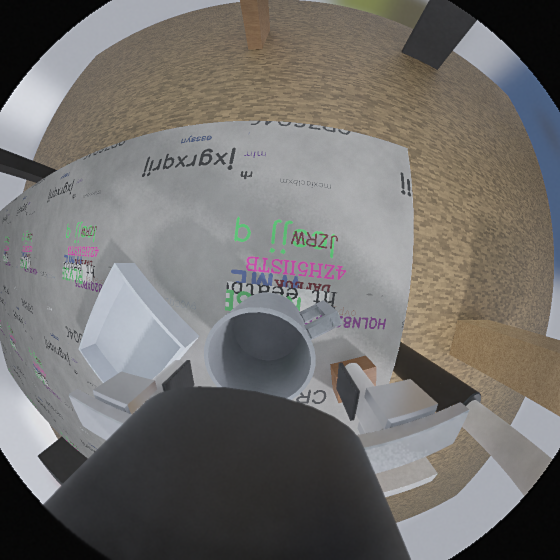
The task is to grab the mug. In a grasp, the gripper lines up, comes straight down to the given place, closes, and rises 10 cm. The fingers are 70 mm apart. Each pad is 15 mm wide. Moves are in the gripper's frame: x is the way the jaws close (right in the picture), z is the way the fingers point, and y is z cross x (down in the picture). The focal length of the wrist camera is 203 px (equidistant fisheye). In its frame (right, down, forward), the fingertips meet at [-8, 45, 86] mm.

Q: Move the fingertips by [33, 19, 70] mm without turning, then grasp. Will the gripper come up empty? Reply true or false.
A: false
